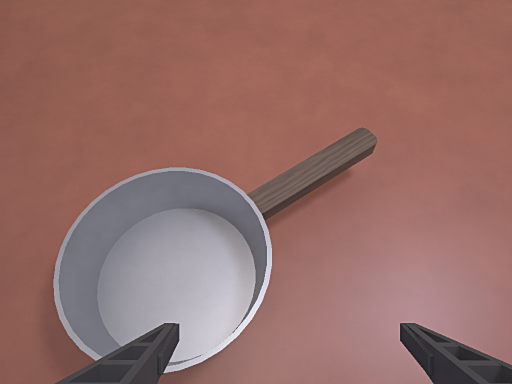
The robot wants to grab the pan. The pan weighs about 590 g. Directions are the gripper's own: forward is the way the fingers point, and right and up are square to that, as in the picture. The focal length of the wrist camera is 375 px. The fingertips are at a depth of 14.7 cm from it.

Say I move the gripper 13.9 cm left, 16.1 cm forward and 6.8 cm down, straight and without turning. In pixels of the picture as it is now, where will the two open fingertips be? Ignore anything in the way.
(58, 328) and (160, 328)

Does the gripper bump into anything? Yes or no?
Yes

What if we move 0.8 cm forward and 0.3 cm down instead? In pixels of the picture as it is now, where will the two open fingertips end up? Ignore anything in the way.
(184, 329) and (392, 329)

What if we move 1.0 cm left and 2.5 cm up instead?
(152, 269) and (373, 269)

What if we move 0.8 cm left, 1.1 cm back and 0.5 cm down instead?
(151, 357) and (388, 357)

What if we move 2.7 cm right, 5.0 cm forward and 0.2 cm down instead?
(251, 293) and (415, 293)

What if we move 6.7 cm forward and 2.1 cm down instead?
(206, 317) and (356, 317)

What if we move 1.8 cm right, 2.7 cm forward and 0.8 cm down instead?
(230, 323) and (416, 323)

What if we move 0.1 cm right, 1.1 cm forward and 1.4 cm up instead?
(186, 287) and (392, 287)
